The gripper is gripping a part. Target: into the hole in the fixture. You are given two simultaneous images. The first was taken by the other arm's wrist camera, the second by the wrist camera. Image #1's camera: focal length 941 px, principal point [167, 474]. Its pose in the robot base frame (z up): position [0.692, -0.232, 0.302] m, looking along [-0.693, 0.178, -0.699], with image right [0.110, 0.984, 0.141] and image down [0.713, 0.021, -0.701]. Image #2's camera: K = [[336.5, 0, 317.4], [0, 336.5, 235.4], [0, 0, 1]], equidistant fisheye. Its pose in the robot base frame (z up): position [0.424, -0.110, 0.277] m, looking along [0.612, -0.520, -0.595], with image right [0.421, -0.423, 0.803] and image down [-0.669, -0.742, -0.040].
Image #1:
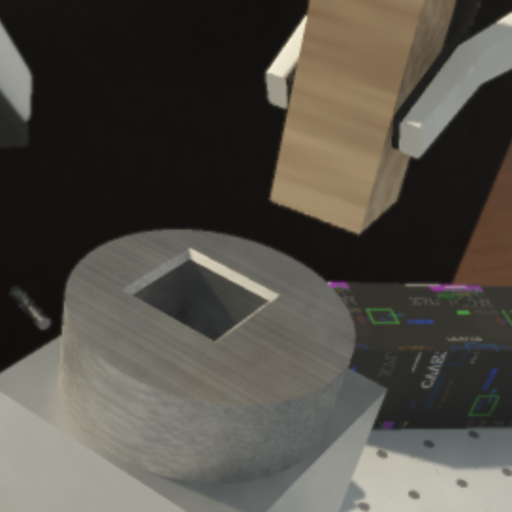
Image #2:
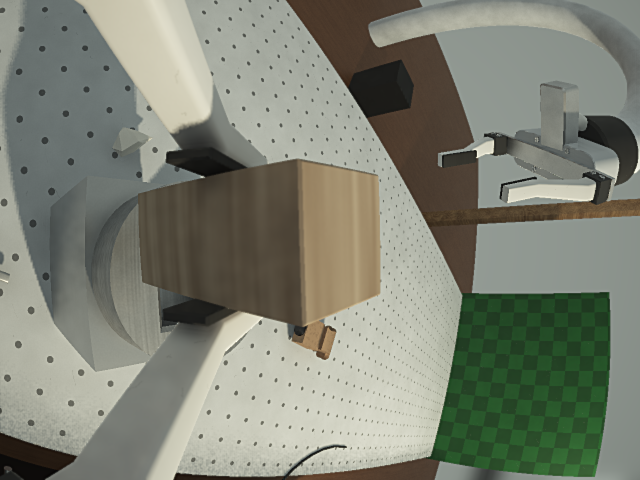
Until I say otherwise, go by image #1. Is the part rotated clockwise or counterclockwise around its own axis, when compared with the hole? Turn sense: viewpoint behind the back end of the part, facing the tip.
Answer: Counterclockwise
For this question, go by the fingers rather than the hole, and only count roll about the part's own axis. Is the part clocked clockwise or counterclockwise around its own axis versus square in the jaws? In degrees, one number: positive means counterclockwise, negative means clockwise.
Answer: +4
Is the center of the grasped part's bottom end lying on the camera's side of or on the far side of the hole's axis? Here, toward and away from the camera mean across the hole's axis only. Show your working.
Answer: Image #1: tip at [334, 201], hole at [202, 292]
Image #2: tip at [176, 235], hole at [191, 289]
Let g be the gap along the axis, d the offset away from image #1's camera, and s the offset to the right in image #1
s ≈ 29.7 mm
In image #1 it looks 30.7 mm out along the axis: 0.84 g + 0.55 d - 0.04 s = 30.7
In image #2 it looks -7.6 mm out along the axis: 0.53 g - 0.67 d - 0.51 s = -7.6
Solving: g = 29.9 mm, d = 12.4 mm
Answer: Far side
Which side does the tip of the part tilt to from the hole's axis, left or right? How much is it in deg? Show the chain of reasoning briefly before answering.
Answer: Tip at [334, 201]
50 mm back along its center line: [383, 5]
If it were straight, that would be at [390, 9]
The difference has a component of 8.0 px left
At about 4.26 px/mm, that's 8.0 / 4.26 = 1.9 mm
Its back end leans asin(1.9 / 50) = 2° that way, so its tip points right
Answer: Right, 2 degrees
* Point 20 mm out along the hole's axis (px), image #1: [214, 230]
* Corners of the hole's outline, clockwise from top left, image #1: [131, 289], [190, 253], [270, 295], [214, 336]
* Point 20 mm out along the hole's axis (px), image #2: [218, 294]
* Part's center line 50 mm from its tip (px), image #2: [292, 237]
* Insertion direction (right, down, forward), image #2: [-0.80, 0.04, 0.60]
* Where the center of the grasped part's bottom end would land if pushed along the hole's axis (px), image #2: [140, 238]
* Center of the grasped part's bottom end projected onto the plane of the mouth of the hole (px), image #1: [307, 293]
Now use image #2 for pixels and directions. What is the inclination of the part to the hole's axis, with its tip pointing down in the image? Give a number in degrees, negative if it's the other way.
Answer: -3
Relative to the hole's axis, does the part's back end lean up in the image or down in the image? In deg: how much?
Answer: Down, 3 degrees
